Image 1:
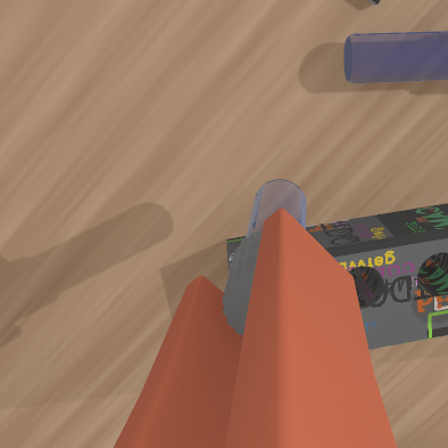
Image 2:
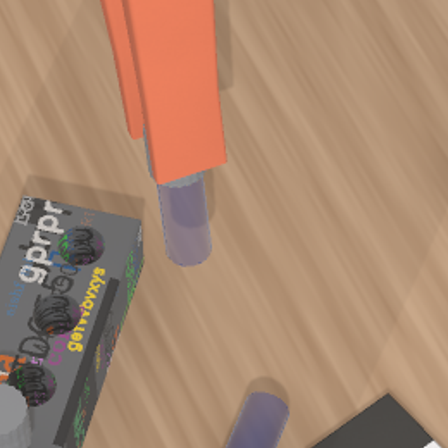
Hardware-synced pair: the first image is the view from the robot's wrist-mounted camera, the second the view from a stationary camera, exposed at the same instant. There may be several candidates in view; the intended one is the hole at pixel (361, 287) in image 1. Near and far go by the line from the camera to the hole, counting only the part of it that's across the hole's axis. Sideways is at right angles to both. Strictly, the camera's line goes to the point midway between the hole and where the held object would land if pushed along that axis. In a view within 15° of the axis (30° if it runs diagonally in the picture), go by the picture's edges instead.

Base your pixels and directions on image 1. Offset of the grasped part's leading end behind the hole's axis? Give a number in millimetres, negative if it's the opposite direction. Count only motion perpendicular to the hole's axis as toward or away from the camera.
-34.1

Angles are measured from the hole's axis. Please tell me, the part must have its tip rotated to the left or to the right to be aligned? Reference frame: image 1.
To the left.

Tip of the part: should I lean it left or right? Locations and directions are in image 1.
Left.

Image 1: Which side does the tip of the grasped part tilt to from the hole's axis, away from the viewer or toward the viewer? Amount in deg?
3° toward

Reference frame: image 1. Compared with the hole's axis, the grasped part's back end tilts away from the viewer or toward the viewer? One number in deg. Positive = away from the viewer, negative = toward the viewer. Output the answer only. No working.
3
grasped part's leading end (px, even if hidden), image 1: (280, 202)
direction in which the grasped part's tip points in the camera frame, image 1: [0.02, -0.50, 0.87]
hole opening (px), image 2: (57, 314)
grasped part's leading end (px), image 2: (189, 251)
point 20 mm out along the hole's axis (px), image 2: (51, 269)
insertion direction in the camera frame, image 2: [0.06, 0.61, 0.79]
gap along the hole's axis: 11.5 mm
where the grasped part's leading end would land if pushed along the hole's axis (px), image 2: (190, 277)
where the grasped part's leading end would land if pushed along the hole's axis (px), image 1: (275, 189)

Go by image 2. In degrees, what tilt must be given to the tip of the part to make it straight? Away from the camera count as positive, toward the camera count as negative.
+12°

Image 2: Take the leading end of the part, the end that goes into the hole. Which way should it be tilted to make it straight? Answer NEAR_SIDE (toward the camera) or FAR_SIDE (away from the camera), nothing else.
FAR_SIDE

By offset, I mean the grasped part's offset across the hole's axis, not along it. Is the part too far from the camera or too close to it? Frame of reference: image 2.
Too far from the camera, by 7.6 mm.

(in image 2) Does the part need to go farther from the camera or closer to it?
Closer to the camera, by 7.6 mm.
